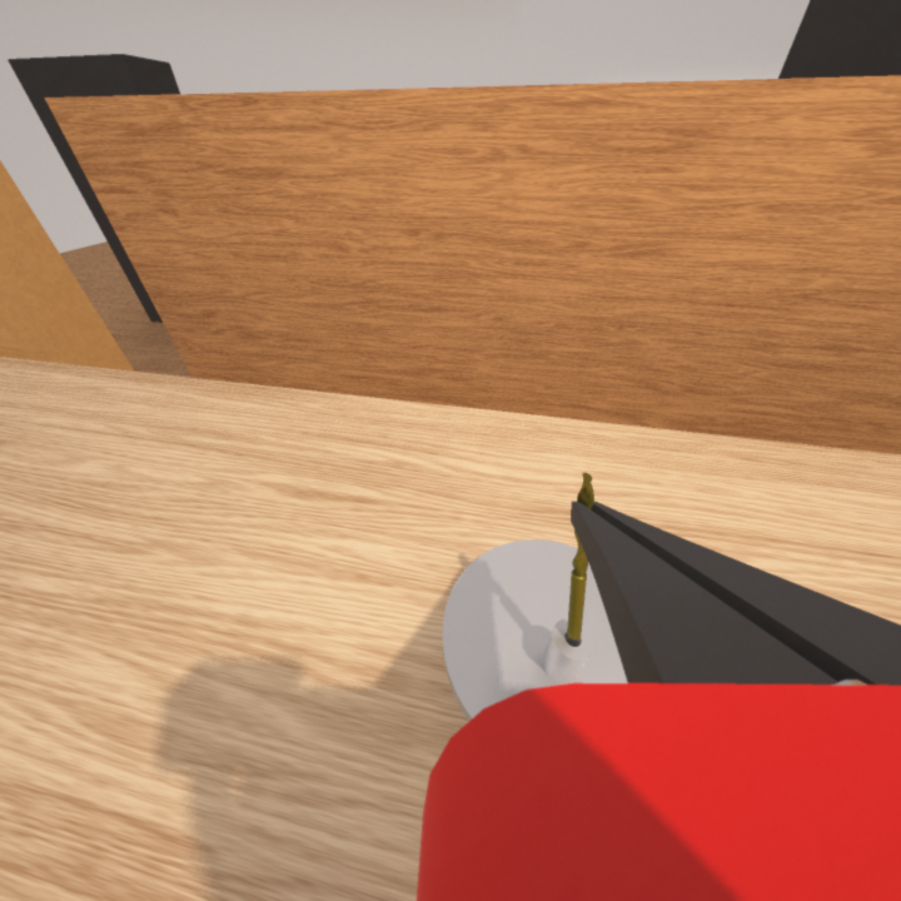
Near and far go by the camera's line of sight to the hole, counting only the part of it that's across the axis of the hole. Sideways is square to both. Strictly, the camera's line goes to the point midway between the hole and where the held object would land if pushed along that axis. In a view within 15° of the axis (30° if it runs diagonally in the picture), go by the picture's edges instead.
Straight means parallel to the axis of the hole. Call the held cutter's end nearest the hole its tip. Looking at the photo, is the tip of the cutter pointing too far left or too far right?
It's pointing too far right.
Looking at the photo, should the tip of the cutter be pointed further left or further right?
It should be pointed further left.
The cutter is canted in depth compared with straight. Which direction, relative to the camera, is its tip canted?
Toward the camera
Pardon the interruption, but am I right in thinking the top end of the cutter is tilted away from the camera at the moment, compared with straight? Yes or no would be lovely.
Yes
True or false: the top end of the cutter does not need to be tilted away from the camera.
True
